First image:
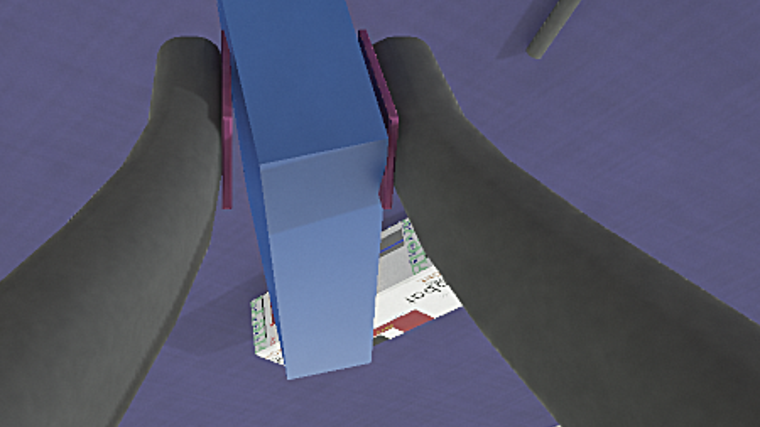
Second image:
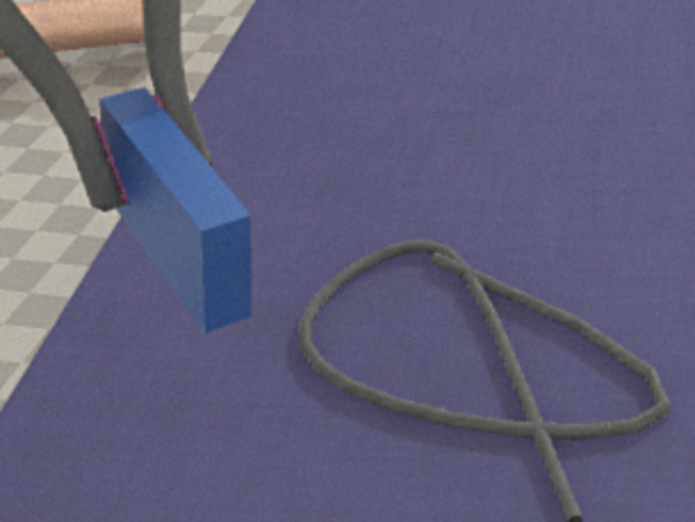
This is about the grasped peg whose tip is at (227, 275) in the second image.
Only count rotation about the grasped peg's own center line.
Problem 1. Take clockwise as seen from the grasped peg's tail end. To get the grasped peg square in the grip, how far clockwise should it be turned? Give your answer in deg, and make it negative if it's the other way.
10
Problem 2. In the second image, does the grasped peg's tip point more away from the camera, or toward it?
toward
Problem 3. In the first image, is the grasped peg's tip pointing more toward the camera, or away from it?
away
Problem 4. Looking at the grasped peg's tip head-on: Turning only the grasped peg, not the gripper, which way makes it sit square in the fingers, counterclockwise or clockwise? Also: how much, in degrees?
counterclockwise, 10°
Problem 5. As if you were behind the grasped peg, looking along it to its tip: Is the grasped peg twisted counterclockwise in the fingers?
yes
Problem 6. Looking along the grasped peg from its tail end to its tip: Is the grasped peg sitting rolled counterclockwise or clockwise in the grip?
counterclockwise
